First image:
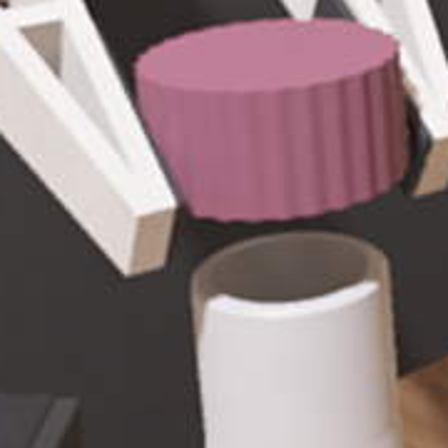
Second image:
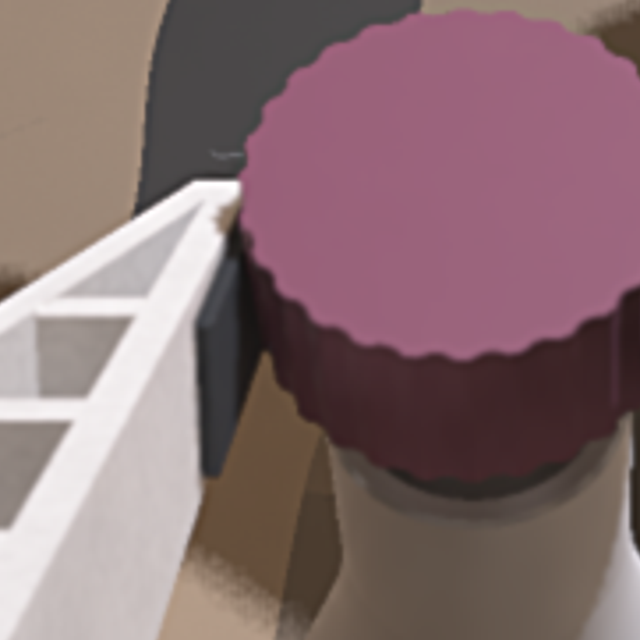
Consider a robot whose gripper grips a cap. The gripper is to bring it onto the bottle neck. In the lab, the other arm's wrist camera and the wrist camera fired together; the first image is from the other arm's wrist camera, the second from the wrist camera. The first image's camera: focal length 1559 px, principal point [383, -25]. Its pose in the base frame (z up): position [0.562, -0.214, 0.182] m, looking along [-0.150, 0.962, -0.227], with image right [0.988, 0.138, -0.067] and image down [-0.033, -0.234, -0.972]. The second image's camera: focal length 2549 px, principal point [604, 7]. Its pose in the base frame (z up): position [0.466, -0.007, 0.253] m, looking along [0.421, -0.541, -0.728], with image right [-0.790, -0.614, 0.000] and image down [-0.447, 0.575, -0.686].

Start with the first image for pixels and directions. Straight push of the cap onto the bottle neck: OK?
Yes. It's lined up and straight, so push it straight on.
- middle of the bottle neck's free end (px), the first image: [289, 269]
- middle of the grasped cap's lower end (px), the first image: [278, 171]
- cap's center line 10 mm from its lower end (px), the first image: [270, 72]
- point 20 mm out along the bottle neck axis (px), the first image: [272, 74]
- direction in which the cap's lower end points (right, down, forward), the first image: [0.07, 0.97, 0.22]
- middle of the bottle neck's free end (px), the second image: [477, 392]
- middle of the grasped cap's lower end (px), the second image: [471, 300]
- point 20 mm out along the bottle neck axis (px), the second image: [464, 189]
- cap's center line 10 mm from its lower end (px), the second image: [464, 194]
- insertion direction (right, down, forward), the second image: [0.00, 0.69, 0.73]
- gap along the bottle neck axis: 10.1 mm
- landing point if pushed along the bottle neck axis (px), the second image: [478, 397]
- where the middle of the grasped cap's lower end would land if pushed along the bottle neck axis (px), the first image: [287, 268]
